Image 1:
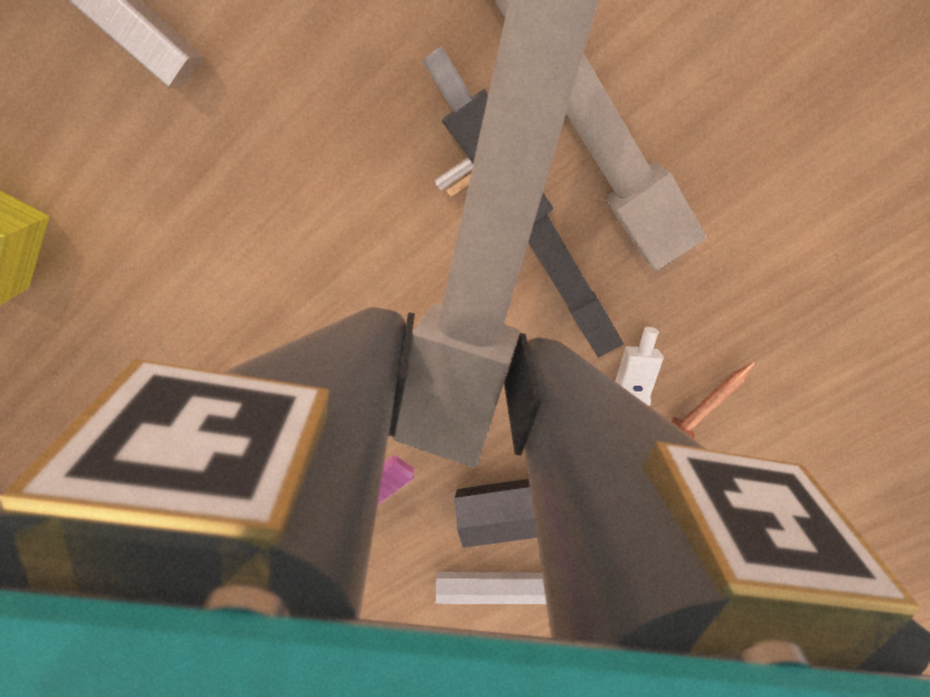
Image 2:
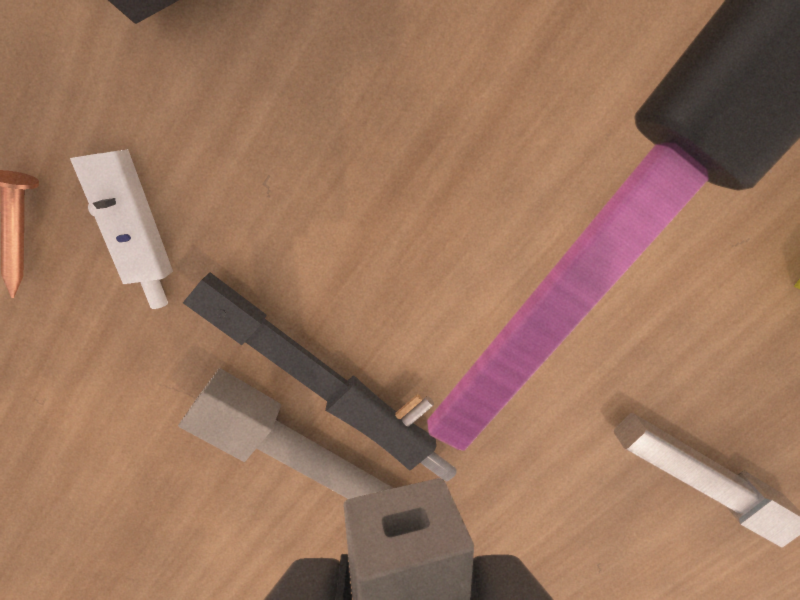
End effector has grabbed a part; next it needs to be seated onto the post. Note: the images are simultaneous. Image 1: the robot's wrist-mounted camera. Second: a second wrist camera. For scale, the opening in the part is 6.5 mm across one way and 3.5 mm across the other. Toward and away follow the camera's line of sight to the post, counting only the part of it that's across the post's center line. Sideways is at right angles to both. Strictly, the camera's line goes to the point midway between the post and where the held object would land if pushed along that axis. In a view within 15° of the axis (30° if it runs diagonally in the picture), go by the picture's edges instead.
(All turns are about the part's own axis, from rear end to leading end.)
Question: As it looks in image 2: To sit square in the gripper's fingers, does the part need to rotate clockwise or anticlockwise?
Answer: Clockwise

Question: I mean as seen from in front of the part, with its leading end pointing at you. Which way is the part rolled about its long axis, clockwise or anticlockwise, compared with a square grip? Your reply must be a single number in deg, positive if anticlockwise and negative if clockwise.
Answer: 15

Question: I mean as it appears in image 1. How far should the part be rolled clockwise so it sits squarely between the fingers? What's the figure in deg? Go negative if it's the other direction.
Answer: -15

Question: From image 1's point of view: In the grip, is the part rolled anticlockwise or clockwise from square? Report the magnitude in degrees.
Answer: 15° clockwise
